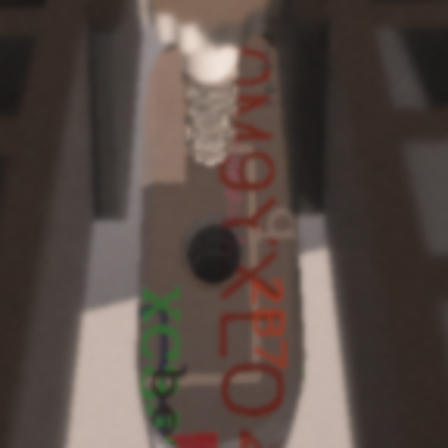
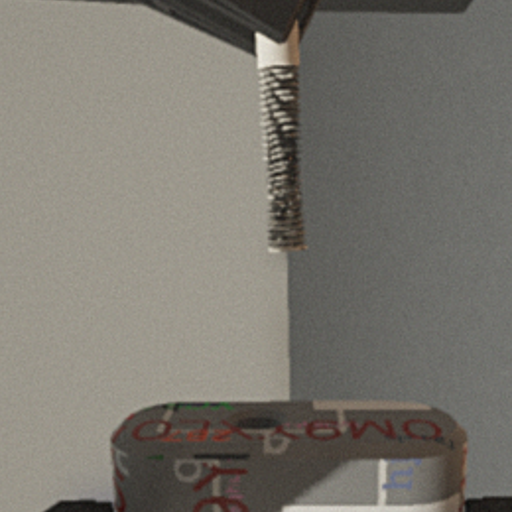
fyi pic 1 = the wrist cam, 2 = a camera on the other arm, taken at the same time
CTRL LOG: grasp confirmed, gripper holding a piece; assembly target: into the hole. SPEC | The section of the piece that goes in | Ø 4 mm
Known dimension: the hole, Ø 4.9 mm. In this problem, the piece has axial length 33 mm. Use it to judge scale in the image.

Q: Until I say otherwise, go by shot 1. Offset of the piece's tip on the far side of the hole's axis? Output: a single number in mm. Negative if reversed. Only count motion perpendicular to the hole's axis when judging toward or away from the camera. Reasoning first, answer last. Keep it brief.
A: Shot 1: tip at (210, 138), hole at (214, 251)
Shot 2: tip at (287, 249), hole at (257, 418)
Let g be the gap along the axis, d the offset away from shot 1's camera, and s the offset to the right in shot 1
s ≈ -0.4 mm
In shot 1 it looks 7.9 mm out along the axis: 0.27 g + 0.96 d + 0.01 s = 7.9
In shot 2 it looks 16.6 mm out along the axis: 0.94 g - 0.02 d - 0.35 s = 16.6
Solving: g = 17.6 mm, d = 3.3 mm
=> 3.3

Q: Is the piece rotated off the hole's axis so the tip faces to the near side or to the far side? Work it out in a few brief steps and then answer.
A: Tip at (210, 138)
20 mm back along its center line: (209, 36)
If it were straight, that would be at (210, 24)
The difference has a component of 12.5 px to the near side
At about 14.25 px/mm, that's 12.5 / 14.25 = 0.9 mm
Its tail end leans asin(0.9 / 20) = 3° that way, so its tip points to the far side
=> far side
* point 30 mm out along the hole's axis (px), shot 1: (215, 117)
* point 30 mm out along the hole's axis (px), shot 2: (252, 119)
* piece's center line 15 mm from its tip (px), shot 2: (280, 91)
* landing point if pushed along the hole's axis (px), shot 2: (288, 417)
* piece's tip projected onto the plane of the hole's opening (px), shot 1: (210, 212)
